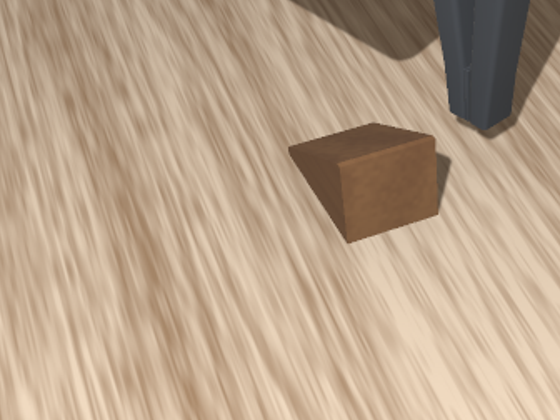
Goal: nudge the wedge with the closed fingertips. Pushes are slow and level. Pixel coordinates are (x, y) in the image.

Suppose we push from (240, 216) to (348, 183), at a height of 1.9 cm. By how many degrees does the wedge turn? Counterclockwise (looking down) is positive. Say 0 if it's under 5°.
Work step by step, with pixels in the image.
In the image, it goes mostly right.
The center of mass is at (367, 170). Projected to the push's height, it's at (365, 143).
The push's line passes below the center of mass.
Pushing right, below the center of mass, turns it counterclockwise.
Answer: 16
